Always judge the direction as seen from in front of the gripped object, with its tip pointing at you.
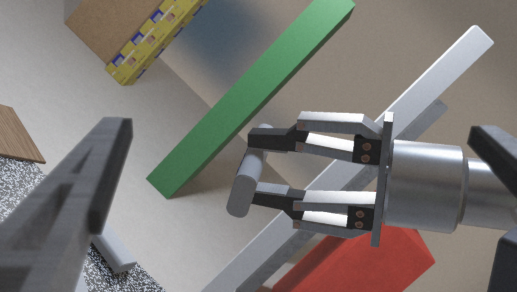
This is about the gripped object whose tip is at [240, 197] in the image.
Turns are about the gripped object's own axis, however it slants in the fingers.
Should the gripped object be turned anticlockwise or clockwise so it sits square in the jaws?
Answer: Anticlockwise
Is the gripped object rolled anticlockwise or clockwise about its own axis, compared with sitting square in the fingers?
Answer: Clockwise
